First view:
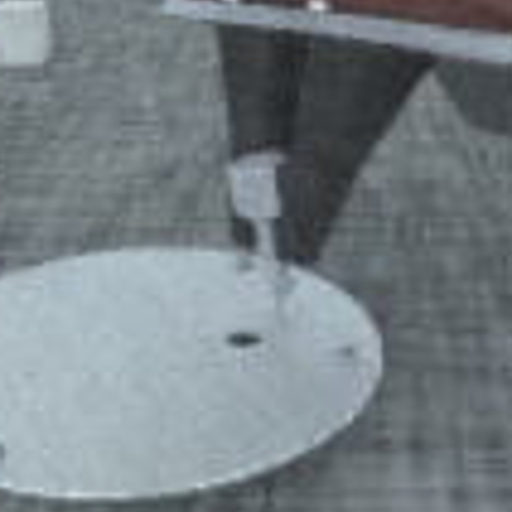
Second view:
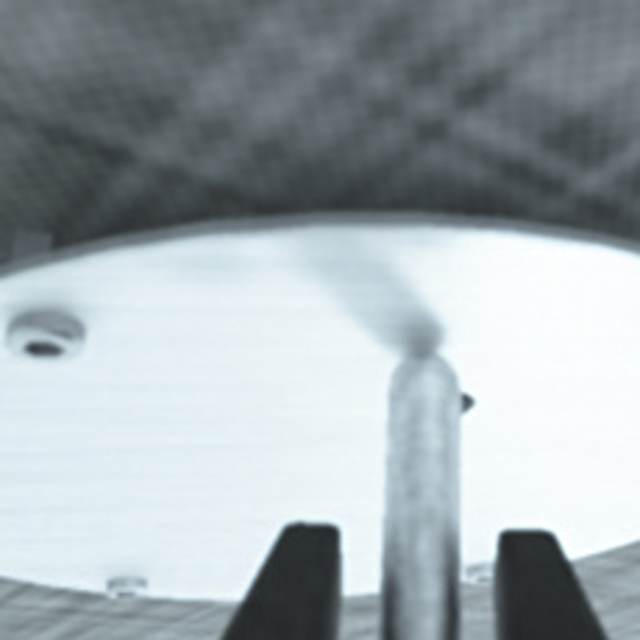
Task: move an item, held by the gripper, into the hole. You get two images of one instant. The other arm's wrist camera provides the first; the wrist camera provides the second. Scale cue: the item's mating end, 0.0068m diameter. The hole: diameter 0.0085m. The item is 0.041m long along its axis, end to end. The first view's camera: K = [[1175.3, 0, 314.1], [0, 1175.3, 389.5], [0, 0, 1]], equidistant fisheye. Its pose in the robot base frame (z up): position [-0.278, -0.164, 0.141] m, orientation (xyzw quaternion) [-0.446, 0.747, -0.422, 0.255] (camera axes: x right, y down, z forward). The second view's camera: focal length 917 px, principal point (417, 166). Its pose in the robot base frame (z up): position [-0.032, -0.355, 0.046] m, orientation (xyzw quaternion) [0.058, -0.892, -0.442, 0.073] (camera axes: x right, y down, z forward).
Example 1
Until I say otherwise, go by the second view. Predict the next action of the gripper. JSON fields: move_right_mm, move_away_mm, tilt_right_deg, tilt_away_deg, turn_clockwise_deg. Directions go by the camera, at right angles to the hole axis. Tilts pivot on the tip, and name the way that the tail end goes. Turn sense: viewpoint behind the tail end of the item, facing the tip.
{"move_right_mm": 0.7, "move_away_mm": 13.3, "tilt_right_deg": 6, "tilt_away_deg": -5, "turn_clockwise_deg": 0}
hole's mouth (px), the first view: (244, 338)
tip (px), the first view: (285, 319)
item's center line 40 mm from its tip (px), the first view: (258, 165)
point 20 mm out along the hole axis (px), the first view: (241, 261)
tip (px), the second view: (425, 354)
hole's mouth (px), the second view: (436, 405)
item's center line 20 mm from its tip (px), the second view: (420, 587)
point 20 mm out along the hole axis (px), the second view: (456, 612)
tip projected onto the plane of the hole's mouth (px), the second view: (425, 351)
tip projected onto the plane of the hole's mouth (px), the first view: (285, 320)
